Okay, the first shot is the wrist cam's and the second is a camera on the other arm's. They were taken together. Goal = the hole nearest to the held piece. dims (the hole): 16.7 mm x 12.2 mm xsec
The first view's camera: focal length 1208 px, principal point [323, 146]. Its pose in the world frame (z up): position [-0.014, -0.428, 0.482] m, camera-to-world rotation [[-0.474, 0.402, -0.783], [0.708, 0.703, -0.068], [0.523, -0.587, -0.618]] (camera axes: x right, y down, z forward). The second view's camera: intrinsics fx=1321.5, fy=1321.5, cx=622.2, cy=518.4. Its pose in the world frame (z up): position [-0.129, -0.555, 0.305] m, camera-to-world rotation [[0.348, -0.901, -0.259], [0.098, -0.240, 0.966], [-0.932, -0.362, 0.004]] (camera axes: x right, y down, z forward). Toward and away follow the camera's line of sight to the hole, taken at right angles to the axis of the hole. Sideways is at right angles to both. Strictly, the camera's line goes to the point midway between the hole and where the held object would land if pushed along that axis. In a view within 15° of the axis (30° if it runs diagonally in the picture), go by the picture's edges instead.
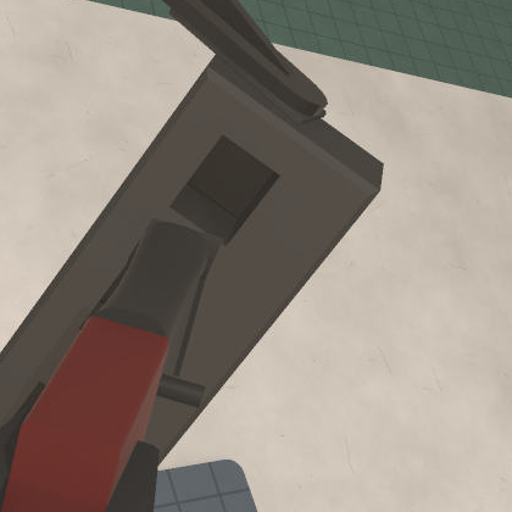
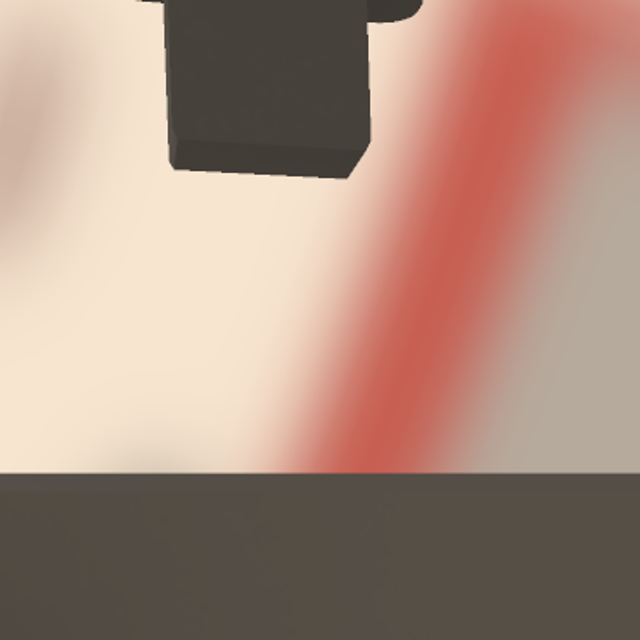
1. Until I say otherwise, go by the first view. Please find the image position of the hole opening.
[224, 191]
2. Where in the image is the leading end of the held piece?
[177, 271]
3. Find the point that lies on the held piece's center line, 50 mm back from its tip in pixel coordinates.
[93, 438]
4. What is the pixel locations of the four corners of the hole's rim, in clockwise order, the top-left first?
[222, 134], [280, 175], [225, 246], [169, 206]
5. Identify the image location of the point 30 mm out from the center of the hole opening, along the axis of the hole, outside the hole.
[191, 259]
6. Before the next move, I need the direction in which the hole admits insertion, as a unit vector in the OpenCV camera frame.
[0.09, -0.30, 0.95]
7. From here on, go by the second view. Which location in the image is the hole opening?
[215, 474]
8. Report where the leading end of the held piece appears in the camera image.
[268, 160]
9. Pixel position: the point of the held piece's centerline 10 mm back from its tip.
[264, 40]
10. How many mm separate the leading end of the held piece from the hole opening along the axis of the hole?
26.5 mm
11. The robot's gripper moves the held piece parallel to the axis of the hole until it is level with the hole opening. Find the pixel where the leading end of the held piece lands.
[270, 474]
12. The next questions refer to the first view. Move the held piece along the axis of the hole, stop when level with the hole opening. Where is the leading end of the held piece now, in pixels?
[207, 210]
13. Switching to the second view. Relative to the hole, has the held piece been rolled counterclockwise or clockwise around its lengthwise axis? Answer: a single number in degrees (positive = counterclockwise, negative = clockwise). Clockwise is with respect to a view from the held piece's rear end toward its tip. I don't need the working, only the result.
+20.4
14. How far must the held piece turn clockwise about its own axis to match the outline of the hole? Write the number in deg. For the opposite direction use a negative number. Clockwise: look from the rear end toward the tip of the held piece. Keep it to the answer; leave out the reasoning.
+20.4
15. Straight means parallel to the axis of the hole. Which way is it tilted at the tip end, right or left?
right
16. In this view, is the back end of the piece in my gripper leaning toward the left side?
Yes
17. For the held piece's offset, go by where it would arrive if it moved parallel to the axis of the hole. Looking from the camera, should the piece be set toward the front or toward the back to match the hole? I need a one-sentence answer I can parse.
It should be set toward the back.
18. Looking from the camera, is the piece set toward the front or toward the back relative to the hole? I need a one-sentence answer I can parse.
It is set toward the front.
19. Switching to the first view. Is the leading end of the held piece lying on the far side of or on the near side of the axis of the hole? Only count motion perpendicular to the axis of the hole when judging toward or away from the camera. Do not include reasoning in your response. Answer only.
far side
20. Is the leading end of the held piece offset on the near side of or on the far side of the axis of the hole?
far side
